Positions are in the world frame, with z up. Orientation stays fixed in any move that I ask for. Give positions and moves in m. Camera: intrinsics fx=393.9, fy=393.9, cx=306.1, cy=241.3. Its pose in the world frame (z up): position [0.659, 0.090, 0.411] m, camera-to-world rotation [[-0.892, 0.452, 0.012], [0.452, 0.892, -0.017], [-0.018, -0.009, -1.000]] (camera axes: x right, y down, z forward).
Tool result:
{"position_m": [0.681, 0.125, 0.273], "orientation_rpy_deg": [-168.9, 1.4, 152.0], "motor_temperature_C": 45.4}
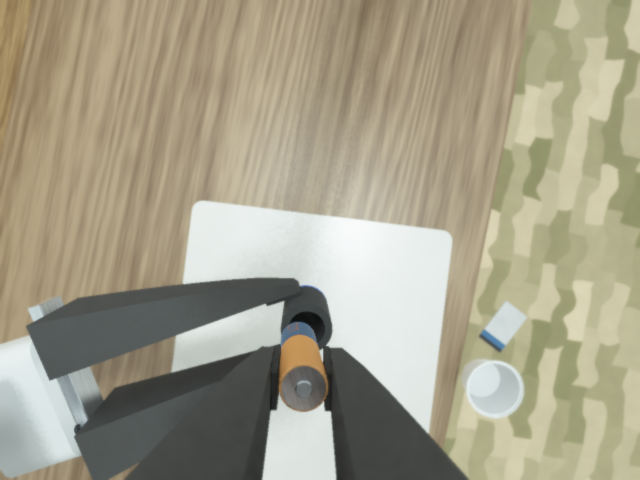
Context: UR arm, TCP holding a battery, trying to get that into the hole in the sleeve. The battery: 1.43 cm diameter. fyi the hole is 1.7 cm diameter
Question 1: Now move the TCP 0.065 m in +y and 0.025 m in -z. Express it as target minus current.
[0.000, 0.065, -0.025]
